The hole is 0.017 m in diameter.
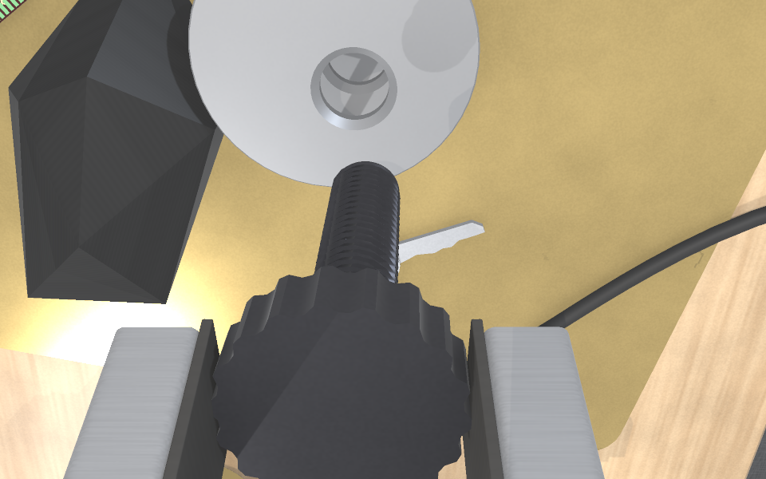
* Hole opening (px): [353, 89]
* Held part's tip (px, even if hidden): [365, 191]
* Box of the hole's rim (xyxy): [318, 55, 388, 122]
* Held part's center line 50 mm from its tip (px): [351, 313]
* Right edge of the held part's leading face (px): [397, 194]
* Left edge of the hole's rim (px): [318, 86]
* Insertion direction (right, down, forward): [0.01, -0.50, 0.86]
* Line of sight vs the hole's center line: 20°
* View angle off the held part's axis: 25°
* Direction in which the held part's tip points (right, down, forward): [0.03, -0.48, 0.88]
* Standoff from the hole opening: 21 mm
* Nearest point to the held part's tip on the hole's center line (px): [349, 123]
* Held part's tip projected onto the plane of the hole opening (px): [368, 153]
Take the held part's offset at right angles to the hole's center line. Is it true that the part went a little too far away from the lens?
Yes
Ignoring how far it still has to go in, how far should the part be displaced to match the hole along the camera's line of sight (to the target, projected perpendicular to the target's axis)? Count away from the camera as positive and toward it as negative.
-16 mm
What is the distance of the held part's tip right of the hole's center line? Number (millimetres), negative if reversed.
5
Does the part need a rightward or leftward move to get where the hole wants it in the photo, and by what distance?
Leftward, 5 mm
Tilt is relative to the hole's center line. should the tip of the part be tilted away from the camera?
no
